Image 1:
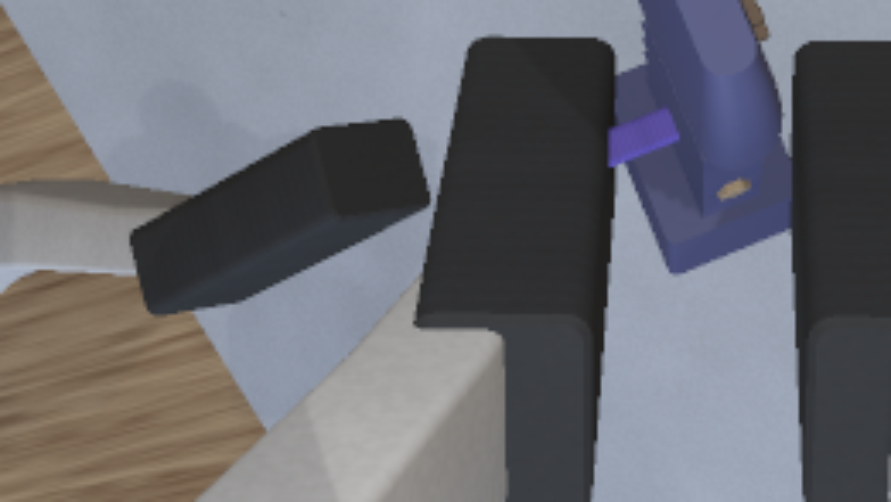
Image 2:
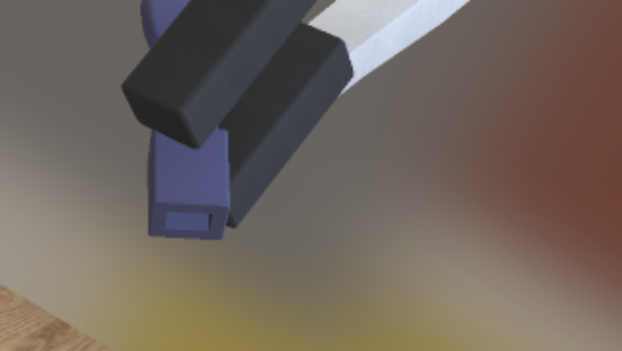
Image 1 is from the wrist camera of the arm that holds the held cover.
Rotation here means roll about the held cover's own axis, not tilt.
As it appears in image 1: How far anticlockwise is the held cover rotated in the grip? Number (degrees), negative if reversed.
23
